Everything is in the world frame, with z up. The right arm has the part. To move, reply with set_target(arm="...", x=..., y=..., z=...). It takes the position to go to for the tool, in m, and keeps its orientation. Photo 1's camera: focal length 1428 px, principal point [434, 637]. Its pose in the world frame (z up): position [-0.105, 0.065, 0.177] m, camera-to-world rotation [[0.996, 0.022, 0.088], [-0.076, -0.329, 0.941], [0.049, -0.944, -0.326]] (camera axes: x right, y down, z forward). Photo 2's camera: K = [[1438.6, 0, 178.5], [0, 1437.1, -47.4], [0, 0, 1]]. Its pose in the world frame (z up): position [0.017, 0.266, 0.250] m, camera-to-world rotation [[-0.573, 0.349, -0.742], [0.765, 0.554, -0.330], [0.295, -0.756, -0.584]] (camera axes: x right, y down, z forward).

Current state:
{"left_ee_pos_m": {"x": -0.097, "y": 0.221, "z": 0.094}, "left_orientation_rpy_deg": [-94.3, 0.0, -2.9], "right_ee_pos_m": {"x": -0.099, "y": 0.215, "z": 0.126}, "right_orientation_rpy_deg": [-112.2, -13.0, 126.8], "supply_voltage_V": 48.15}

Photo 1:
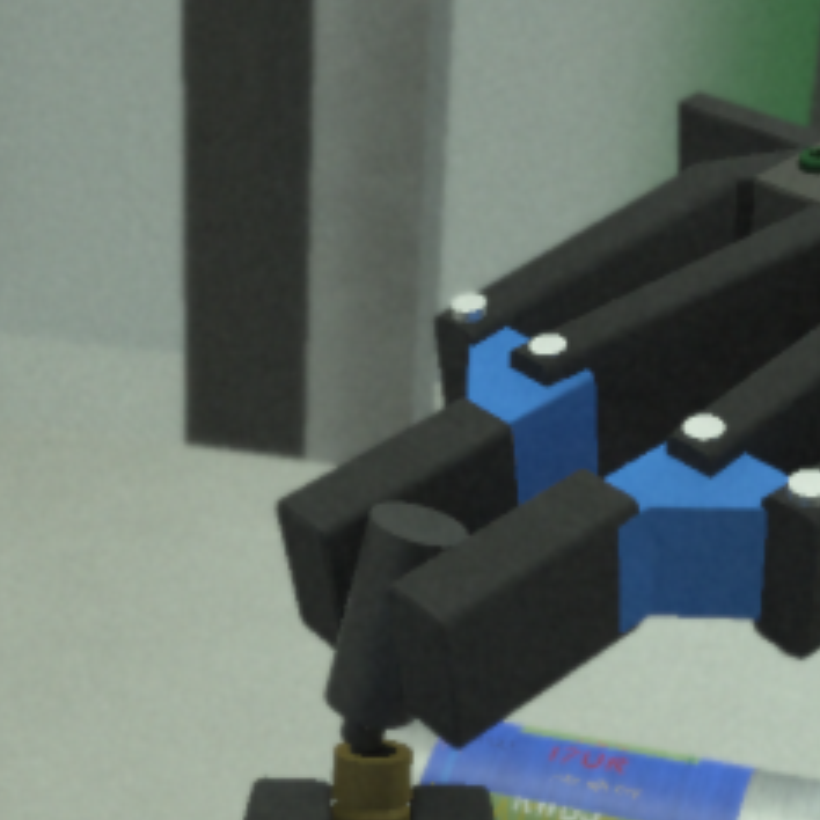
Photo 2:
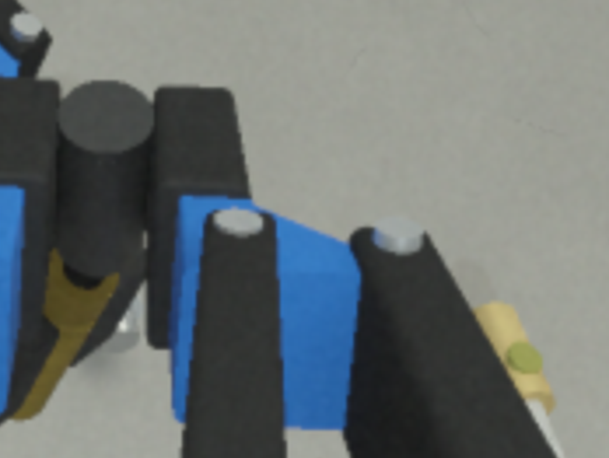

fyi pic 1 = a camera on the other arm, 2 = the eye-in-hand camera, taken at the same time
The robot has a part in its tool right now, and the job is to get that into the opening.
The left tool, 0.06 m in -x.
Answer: set_target(arm="left", x=-0.157, y=0.221, z=0.094)
